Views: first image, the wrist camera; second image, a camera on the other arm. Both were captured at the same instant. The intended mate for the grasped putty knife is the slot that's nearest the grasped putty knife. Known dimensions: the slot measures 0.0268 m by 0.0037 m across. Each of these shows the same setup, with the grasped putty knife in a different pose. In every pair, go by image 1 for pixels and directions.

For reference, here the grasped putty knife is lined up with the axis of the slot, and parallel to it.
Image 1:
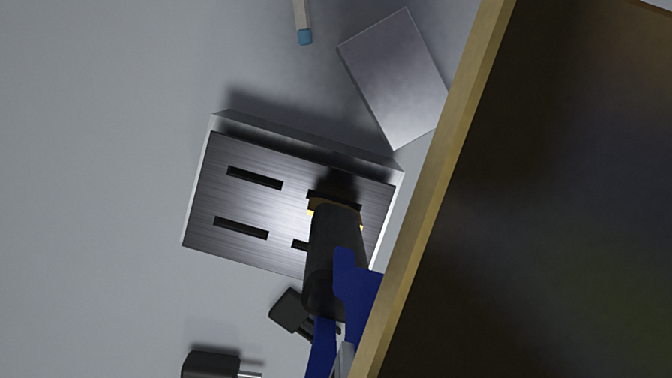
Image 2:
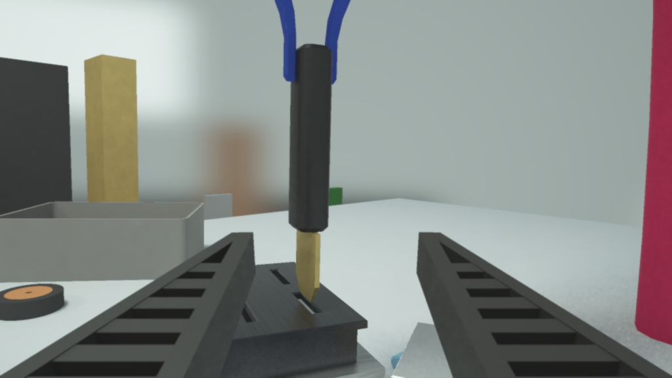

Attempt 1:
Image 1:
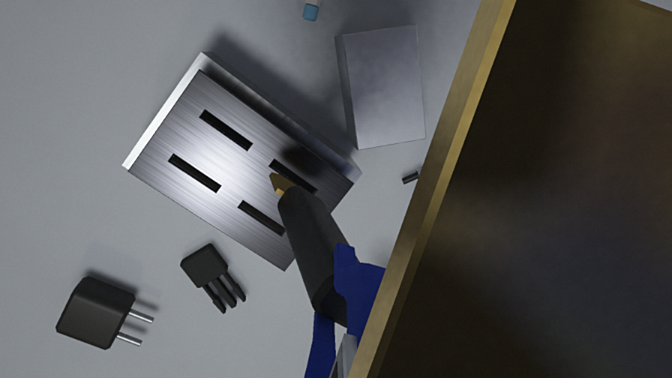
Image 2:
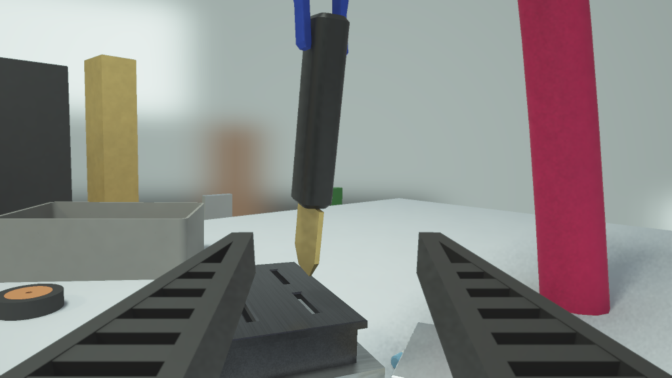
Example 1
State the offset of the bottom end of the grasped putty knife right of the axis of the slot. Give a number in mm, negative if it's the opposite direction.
-2.4
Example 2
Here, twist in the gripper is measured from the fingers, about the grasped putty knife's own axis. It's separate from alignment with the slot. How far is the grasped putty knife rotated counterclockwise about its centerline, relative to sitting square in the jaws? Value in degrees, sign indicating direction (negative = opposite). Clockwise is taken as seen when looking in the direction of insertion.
-18.8
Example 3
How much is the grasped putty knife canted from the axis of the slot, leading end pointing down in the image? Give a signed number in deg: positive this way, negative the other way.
-3.7
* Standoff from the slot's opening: 13.7 mm

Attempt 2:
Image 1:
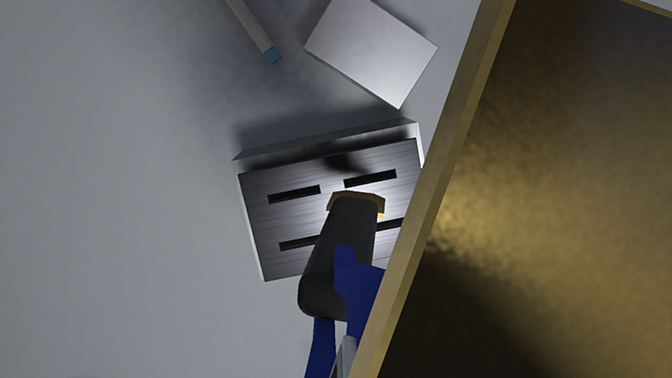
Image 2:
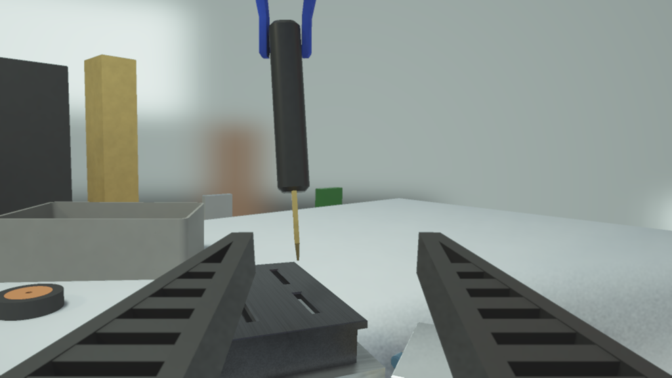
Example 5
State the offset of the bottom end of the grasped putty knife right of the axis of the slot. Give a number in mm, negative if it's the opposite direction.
-6.8
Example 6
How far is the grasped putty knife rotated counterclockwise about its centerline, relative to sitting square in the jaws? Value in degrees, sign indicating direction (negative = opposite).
+11.2
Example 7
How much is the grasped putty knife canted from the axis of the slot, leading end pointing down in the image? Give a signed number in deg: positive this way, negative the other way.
-3.3
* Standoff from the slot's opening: 17.7 mm

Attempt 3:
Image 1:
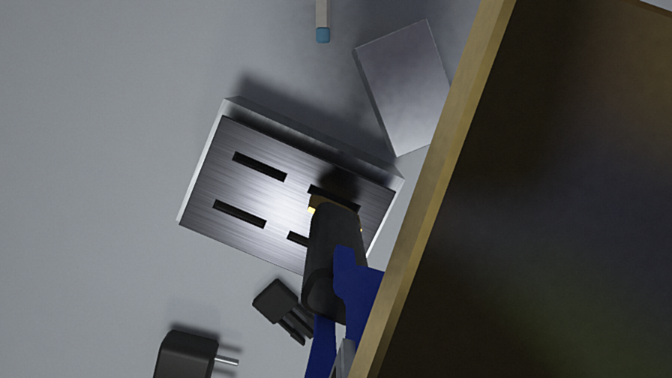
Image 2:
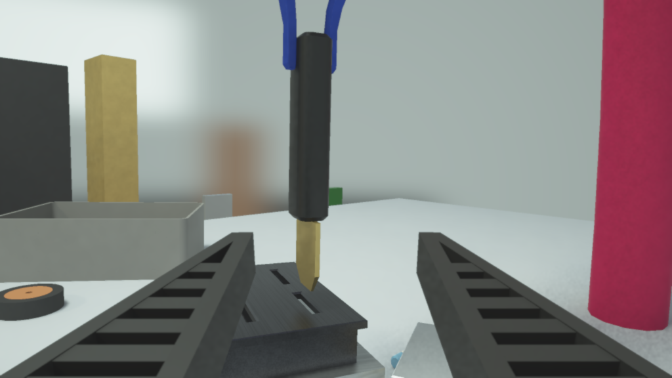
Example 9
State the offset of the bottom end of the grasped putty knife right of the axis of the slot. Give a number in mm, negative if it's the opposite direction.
0.0
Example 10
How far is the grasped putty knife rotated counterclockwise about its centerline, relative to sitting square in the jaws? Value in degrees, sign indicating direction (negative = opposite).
-7.1
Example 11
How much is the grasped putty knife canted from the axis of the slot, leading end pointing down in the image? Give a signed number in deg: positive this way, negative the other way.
-0.1
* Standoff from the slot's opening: 7.0 mm

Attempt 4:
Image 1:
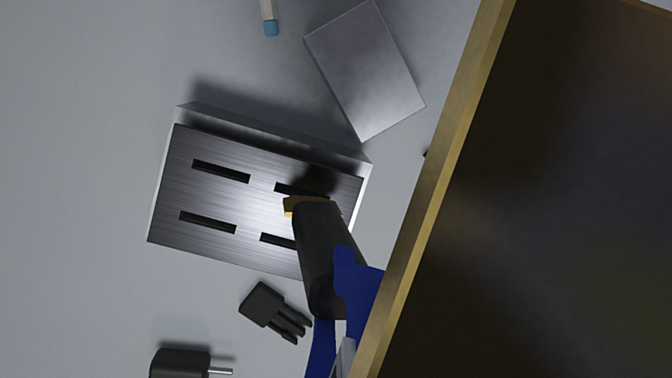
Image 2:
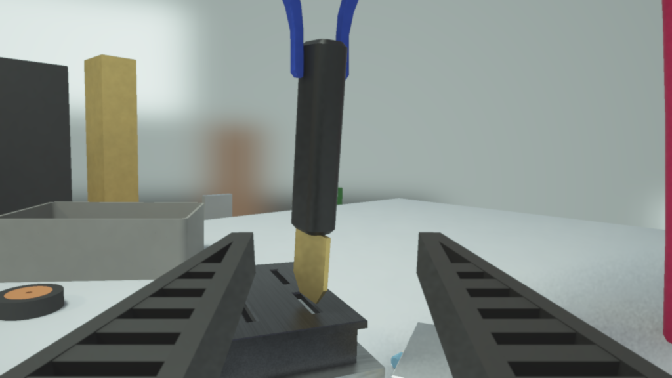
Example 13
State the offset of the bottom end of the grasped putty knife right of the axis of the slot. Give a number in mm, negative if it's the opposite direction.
+2.6
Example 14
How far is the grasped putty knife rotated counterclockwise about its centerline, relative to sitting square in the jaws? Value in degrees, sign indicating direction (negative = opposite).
+11.0
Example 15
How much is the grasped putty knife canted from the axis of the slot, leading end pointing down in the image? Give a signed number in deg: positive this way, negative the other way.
-1.1
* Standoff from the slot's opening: 2.9 mm

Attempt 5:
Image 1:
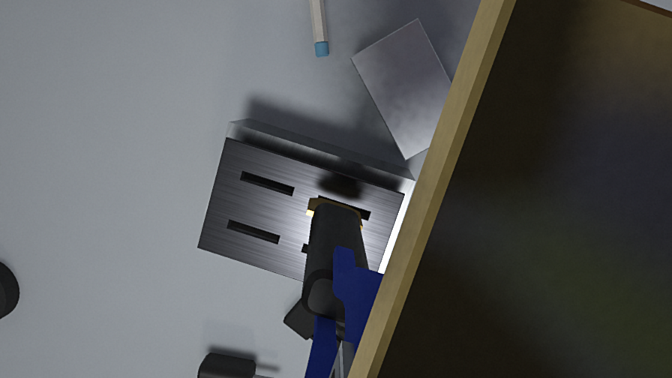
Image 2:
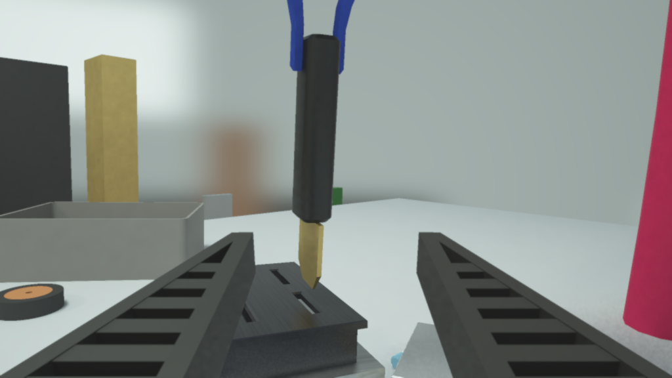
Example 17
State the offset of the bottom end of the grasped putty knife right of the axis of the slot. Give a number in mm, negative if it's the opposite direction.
-4.3
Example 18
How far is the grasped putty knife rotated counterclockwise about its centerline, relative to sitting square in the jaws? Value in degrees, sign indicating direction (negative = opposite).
0.0
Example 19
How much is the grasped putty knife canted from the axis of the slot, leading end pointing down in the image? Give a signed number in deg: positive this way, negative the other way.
-2.0
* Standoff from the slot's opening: 6.6 mm
